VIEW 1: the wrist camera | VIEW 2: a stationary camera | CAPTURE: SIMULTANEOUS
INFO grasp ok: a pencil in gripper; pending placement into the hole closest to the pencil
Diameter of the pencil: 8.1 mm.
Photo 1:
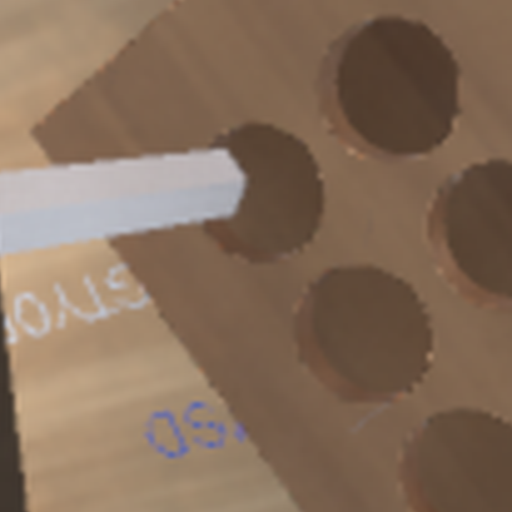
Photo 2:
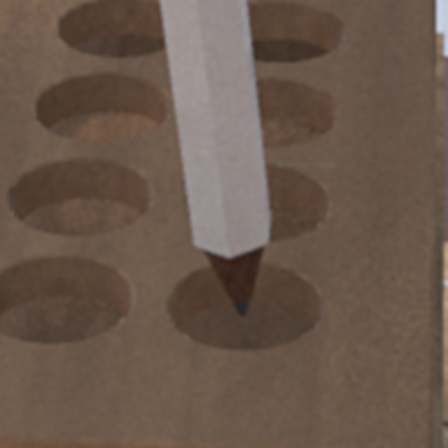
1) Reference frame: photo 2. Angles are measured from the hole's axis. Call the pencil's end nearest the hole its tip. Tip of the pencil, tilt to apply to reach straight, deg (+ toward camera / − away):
3°

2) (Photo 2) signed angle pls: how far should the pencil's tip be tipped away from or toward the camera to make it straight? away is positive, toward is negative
-3°

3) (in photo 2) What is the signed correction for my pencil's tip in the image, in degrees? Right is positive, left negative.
-5°

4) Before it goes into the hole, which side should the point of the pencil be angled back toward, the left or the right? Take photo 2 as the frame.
It should be angled back toward the left.

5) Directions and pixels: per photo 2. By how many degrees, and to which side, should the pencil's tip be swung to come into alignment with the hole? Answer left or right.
5 degrees, left

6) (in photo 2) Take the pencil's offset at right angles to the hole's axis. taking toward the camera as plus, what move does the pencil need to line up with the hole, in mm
-2.0 mm
